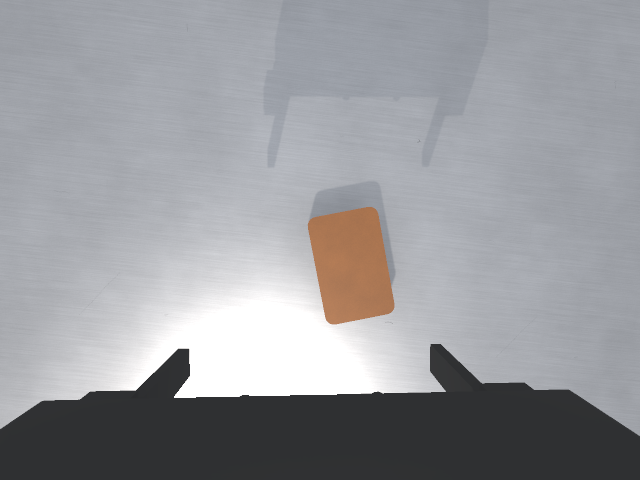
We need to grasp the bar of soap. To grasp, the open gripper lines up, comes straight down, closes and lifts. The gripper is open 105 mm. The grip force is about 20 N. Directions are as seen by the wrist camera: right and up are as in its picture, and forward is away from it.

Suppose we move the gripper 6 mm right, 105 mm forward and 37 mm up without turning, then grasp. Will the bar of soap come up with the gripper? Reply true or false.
true
